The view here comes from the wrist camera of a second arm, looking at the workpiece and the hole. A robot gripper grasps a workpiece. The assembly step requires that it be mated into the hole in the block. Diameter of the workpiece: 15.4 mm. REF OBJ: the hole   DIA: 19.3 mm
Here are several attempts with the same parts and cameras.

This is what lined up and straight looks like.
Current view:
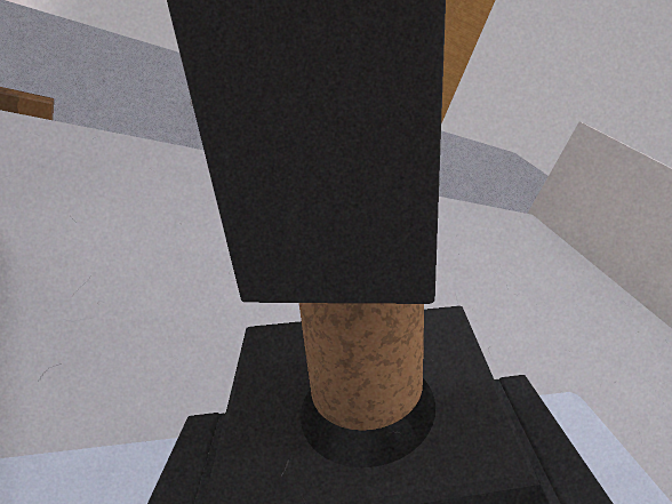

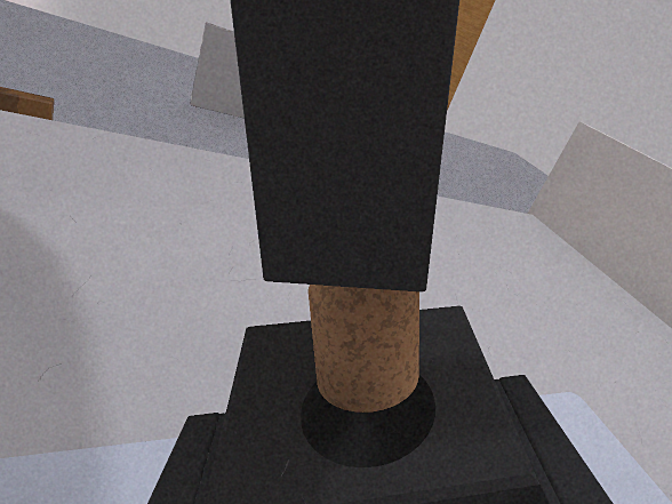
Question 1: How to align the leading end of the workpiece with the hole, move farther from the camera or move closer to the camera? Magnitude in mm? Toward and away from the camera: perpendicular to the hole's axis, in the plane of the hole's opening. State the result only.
4.9 mm closer
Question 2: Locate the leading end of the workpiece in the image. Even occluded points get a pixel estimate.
[368, 377]
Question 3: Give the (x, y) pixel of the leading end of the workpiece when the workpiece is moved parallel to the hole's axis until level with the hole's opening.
[368, 380]

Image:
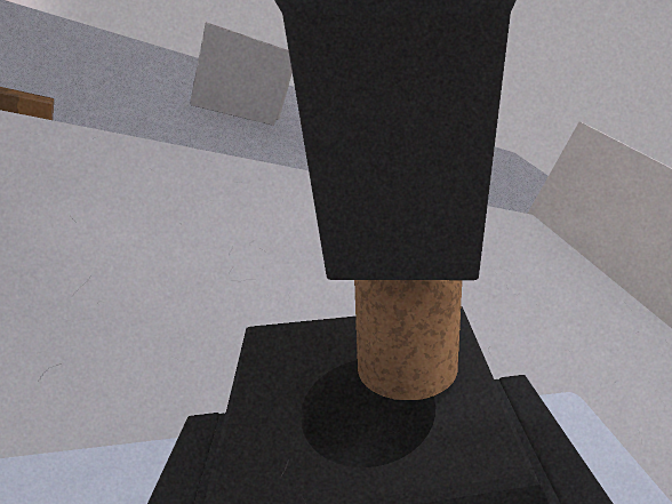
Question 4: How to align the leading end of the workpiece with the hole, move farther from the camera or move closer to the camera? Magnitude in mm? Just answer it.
6.0 mm closer
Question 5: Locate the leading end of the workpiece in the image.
[407, 368]
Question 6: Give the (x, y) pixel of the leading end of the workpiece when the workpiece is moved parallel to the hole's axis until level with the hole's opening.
[407, 373]

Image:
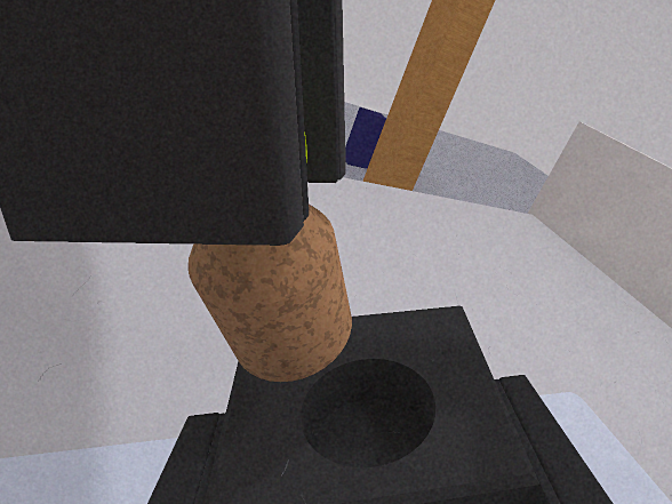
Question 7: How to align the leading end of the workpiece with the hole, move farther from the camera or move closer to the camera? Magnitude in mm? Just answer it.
2.8 mm closer
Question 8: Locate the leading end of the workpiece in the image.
[293, 328]
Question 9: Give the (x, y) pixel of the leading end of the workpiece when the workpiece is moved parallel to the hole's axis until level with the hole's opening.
[304, 401]

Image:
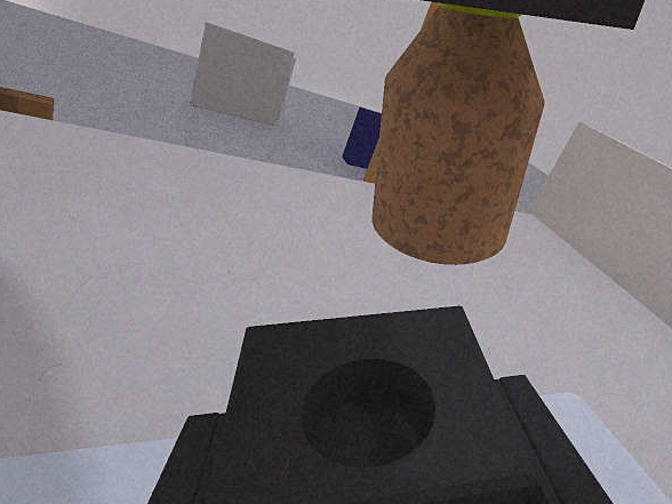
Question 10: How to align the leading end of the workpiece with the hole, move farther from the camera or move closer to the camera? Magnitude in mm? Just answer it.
0.3 mm farther
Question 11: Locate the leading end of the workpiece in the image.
[438, 227]
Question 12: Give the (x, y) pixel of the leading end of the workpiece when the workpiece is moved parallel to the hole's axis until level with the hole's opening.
[432, 406]

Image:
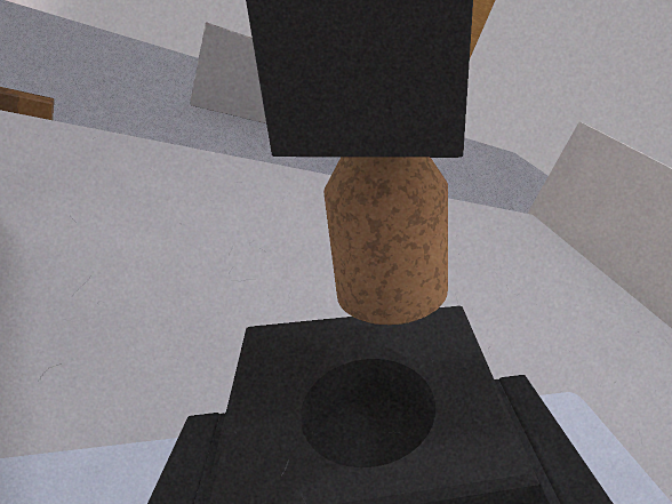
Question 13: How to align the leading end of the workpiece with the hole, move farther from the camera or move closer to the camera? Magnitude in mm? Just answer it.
5.7 mm closer
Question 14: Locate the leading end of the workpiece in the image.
[392, 292]
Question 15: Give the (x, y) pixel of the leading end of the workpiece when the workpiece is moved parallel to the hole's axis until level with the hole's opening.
[394, 375]

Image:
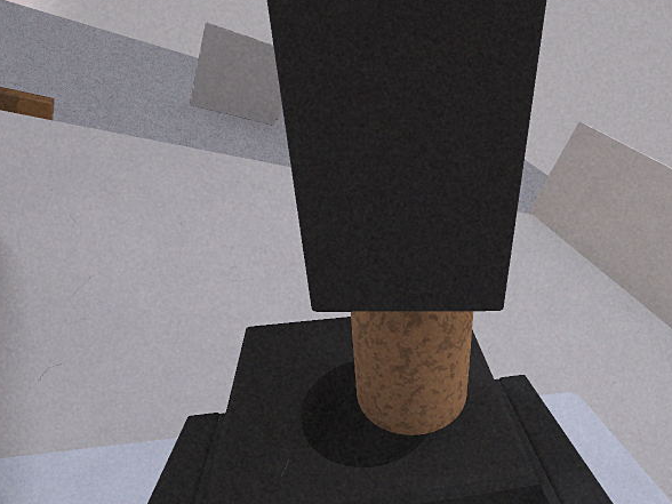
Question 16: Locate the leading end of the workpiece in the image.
[411, 390]
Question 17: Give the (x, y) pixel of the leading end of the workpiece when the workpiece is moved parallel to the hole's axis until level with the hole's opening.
[411, 405]

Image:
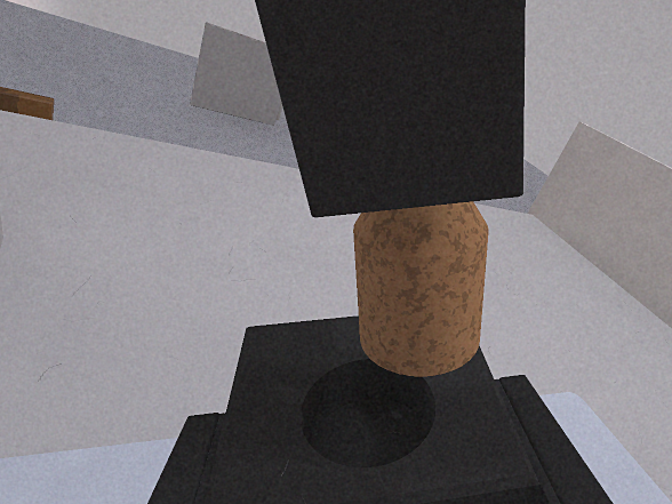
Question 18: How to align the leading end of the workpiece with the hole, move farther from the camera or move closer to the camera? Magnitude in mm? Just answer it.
0.8 mm farther
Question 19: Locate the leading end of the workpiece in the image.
[419, 337]
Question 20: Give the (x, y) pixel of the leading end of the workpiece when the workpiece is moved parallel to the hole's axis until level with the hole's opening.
[418, 408]
